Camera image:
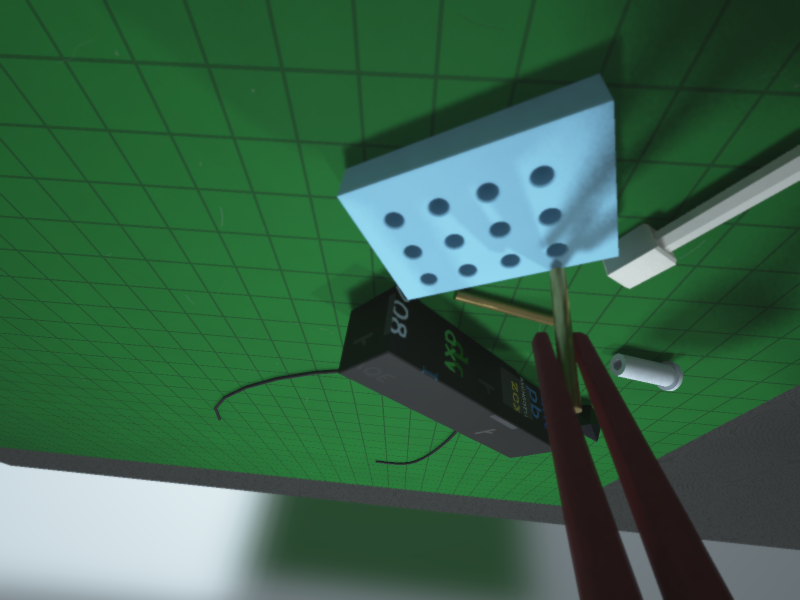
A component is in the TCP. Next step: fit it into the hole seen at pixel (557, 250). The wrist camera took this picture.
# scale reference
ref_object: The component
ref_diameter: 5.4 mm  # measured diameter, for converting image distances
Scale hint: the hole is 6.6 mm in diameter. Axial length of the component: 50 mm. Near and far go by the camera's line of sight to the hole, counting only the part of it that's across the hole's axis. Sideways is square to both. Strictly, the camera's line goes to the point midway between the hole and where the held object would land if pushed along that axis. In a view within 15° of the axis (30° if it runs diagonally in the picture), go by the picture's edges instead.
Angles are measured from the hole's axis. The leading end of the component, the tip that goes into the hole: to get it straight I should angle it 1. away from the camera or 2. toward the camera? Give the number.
1
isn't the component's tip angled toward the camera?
yes
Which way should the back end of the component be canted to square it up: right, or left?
It should be canted right.
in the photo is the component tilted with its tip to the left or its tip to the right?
right
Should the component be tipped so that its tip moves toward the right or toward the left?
Its tip should move toward the left.
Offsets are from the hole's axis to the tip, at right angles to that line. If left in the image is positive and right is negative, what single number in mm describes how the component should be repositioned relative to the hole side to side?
-1.3 mm
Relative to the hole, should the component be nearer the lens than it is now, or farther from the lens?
Nearer
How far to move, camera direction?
8.3 mm toward the camera.
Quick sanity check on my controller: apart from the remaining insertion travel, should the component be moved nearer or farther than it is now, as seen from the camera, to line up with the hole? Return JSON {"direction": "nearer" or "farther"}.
{"direction": "nearer"}
